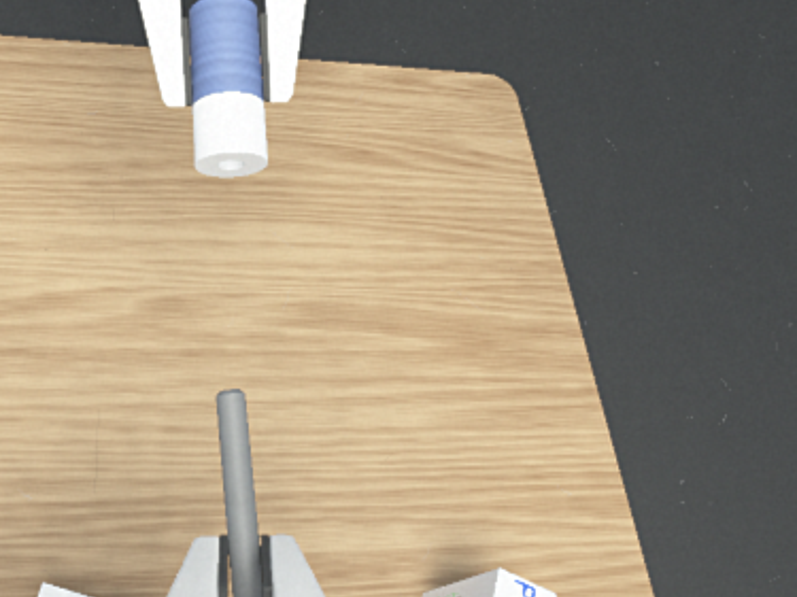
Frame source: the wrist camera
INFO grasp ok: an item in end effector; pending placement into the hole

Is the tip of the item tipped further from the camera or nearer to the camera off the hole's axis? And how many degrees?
0 deg
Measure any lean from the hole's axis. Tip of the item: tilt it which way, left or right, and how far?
2° to the right
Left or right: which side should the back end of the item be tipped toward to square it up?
Left
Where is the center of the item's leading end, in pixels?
(230, 390)
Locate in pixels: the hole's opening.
(231, 164)
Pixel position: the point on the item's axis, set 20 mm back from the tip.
(239, 490)
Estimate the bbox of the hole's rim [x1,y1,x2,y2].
[217, 159, 244, 169]
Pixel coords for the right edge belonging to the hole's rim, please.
(245, 164)
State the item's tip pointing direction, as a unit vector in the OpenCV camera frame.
[-0.09, -0.92, 0.37]
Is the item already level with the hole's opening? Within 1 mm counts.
No
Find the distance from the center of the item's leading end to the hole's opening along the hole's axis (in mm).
51.8
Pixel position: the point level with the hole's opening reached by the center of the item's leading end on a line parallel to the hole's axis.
(219, 163)
